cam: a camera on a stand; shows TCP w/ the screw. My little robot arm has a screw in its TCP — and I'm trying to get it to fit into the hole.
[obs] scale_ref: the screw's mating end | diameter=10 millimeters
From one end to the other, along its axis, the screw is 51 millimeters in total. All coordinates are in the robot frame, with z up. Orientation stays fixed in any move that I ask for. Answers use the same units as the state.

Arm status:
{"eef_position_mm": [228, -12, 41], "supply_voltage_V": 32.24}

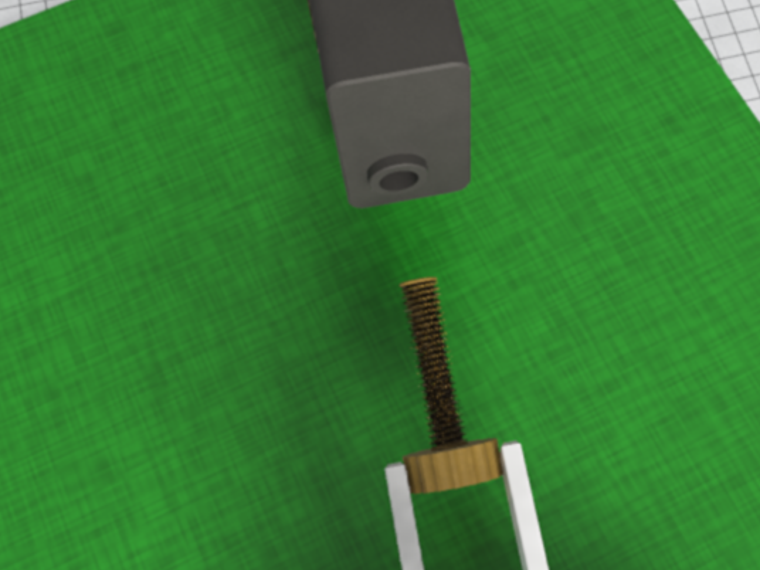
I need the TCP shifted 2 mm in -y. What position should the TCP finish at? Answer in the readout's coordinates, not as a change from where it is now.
[228, -14, 41]
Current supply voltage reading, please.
32.24 V
